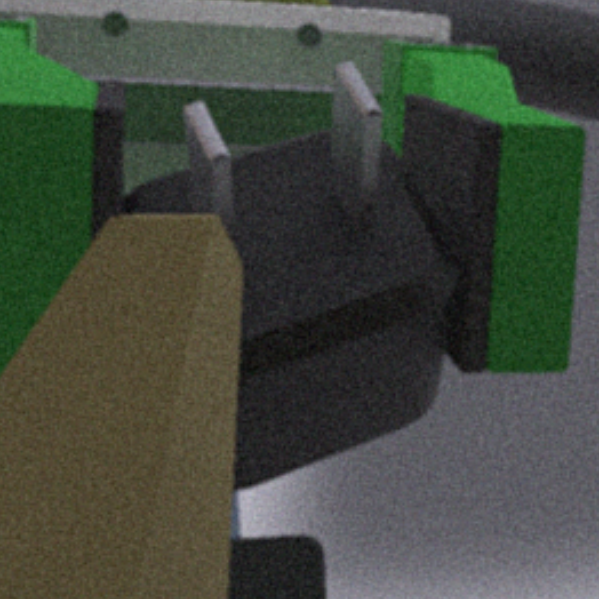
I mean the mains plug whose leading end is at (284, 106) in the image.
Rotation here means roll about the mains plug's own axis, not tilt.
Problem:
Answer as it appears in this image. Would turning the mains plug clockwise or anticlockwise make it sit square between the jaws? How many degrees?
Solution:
18.2° clockwise
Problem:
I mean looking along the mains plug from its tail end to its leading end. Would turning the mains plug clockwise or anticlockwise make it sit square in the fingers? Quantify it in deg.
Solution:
18.2° anticlockwise
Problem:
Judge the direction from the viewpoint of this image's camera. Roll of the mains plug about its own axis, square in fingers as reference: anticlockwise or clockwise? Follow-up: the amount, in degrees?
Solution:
18.2° anticlockwise
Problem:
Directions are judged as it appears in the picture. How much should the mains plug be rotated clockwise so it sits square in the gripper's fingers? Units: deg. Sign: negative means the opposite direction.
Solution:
+18.2
